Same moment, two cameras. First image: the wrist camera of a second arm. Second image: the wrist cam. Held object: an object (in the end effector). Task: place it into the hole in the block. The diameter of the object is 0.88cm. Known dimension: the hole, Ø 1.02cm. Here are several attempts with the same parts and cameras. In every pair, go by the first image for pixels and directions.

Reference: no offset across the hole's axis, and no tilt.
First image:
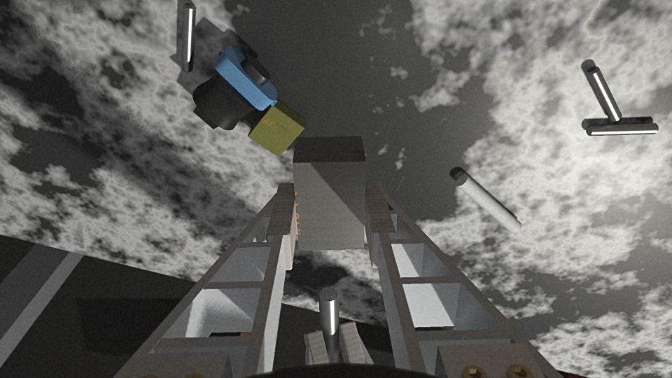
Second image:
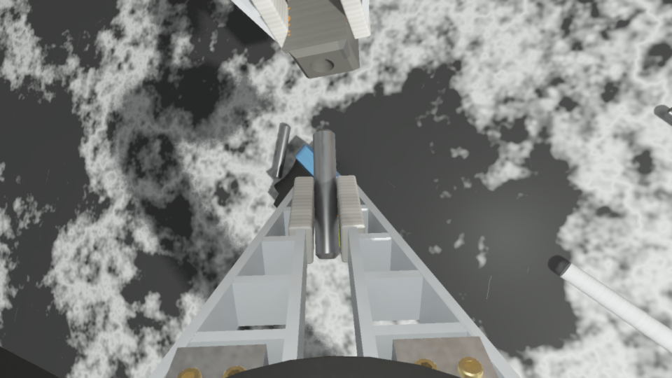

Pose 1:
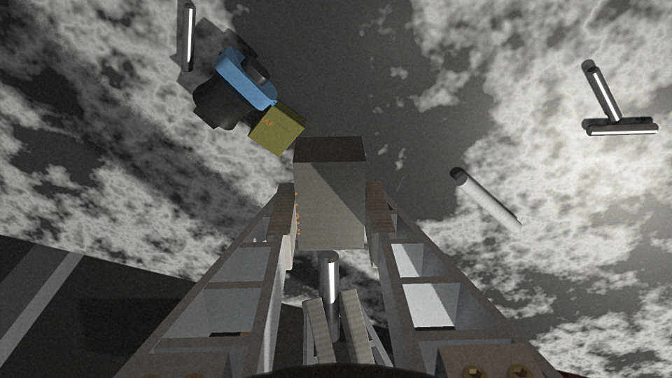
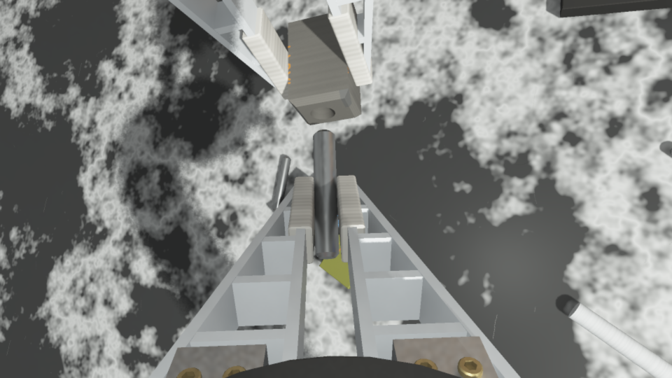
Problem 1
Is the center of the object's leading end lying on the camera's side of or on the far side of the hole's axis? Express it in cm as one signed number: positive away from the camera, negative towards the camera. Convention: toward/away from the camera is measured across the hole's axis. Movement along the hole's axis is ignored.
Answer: -0.01
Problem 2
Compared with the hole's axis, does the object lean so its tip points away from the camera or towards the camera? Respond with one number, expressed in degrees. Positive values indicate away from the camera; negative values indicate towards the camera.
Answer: 0
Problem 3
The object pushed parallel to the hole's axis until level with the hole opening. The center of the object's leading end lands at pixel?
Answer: (327, 236)

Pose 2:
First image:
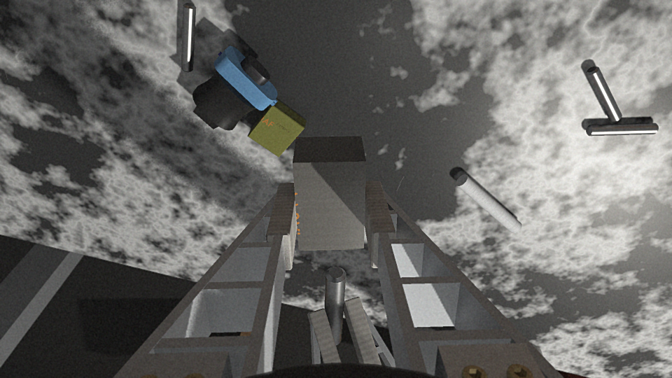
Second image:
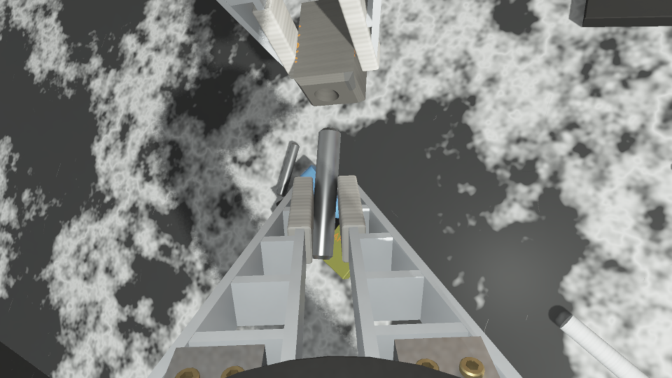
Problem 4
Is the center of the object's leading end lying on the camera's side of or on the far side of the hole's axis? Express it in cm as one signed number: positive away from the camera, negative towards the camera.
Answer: -0.21
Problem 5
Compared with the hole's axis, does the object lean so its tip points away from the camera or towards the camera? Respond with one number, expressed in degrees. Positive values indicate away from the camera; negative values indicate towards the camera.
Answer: -8
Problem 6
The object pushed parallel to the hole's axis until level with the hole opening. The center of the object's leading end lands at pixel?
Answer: (335, 239)
